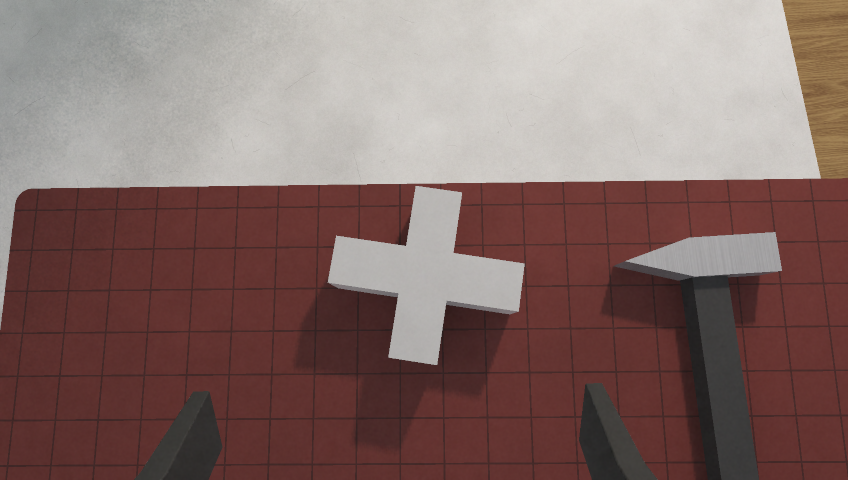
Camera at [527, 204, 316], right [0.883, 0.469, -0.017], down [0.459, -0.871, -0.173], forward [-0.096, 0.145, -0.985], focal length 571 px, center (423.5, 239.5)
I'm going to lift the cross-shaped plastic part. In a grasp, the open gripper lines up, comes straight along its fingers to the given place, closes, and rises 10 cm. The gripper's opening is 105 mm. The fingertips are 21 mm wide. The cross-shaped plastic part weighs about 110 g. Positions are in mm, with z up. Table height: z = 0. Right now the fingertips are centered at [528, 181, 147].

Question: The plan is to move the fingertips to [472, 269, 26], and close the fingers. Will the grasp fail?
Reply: No

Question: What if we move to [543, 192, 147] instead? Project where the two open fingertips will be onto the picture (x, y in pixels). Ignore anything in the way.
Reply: [280, 410] and [645, 402]

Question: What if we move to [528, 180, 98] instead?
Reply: [266, 403] and [549, 397]

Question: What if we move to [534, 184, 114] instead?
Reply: [272, 406] and [577, 400]

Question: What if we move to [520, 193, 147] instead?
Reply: [213, 367] and [573, 360]
